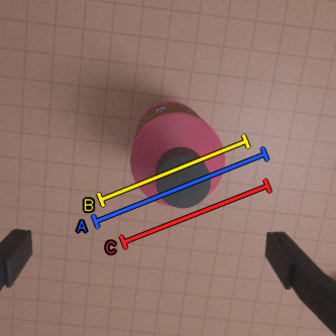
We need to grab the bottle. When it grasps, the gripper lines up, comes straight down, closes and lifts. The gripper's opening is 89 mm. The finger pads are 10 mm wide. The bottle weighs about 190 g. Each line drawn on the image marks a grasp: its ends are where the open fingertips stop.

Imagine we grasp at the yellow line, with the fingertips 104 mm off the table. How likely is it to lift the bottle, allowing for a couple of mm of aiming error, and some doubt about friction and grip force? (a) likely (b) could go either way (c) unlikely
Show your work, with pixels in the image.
Open fingertips: [100, 199] and [246, 141]
Way in: clear.
The fingers overlap it by 21 mm from their tips.
Width at the pads: 28 mm
Once gripped, the pads press on it about 20° from head-on.
Weight: about 190 g
Center of mass: [173, 148], 1 mm horizontally from the middle of where it's gripped
The pads can hold that.
Answer: a
